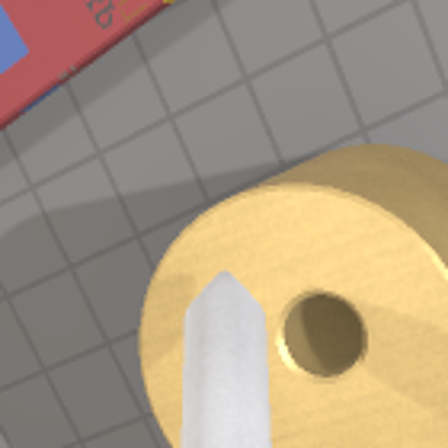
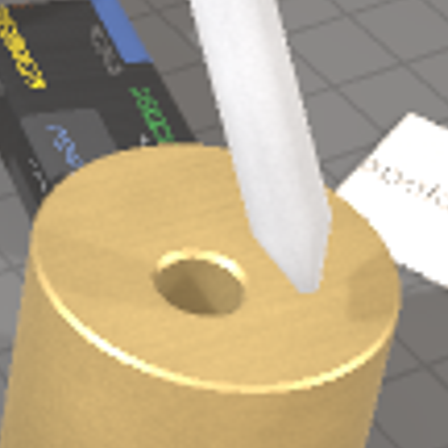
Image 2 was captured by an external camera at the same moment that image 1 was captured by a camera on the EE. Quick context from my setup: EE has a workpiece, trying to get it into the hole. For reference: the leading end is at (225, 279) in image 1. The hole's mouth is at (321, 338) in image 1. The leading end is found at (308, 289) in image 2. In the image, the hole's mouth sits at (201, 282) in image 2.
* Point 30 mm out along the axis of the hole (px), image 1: (256, 399)
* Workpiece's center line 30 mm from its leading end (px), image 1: (226, 422)
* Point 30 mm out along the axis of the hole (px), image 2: (234, 118)
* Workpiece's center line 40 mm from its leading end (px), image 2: (237, 19)
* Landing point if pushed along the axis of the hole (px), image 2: (300, 328)
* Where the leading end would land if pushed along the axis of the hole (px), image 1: (241, 268)

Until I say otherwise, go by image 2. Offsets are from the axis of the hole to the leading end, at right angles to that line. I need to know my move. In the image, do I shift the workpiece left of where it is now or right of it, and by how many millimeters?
Left of it, 14.4 mm

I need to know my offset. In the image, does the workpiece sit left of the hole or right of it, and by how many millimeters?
Right of it, 14.4 mm

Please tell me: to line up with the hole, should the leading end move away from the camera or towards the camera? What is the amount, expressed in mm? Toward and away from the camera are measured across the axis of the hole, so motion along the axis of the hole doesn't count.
Away, 4.5 mm

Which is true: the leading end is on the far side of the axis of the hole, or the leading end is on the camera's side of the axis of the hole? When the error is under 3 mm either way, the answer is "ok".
Camera's side

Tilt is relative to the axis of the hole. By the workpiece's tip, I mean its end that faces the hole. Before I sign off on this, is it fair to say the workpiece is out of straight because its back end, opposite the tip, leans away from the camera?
Yes

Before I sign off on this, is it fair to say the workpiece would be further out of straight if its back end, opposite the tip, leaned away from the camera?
Yes

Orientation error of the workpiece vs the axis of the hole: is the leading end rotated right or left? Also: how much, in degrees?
Right, 25 deg

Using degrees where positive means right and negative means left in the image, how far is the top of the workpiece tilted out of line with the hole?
-25°
